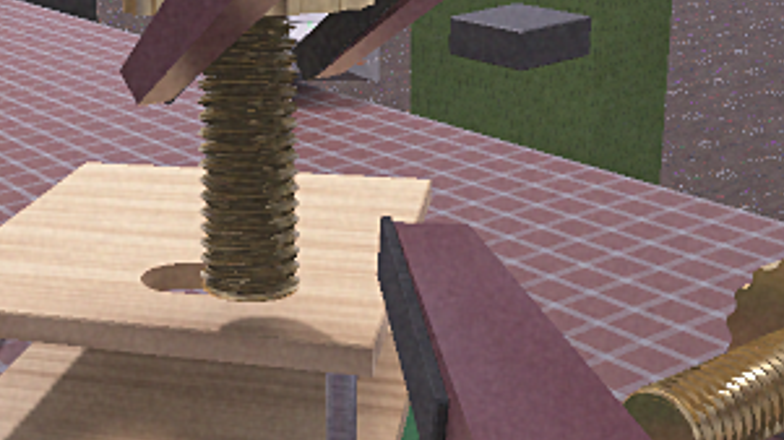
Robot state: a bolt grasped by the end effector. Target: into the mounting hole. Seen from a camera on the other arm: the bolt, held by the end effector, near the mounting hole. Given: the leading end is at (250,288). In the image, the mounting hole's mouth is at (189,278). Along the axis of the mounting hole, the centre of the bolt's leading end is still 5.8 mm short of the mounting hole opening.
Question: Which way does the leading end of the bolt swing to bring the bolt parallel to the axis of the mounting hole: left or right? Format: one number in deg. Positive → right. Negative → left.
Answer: 0
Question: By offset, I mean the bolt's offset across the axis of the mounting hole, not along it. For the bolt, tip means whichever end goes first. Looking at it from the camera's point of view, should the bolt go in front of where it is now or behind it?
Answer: behind
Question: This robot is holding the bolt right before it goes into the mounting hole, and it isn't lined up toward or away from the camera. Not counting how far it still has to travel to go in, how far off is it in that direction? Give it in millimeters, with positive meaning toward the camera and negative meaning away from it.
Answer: +22.0 mm
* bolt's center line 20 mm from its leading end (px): (248,167)
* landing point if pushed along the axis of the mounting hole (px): (250,322)
